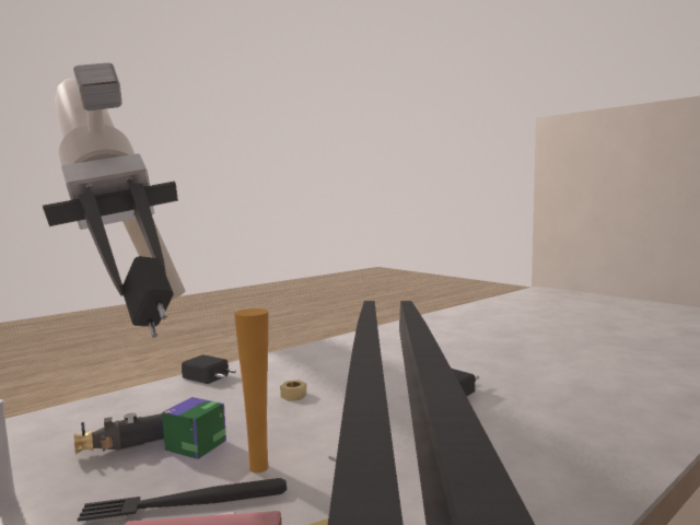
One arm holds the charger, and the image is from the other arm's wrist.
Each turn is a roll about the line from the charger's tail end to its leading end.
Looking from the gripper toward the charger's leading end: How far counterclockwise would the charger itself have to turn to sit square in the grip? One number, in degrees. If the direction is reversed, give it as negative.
-27.9
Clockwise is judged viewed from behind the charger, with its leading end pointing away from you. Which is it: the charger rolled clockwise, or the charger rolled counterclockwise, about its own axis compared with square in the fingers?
counterclockwise
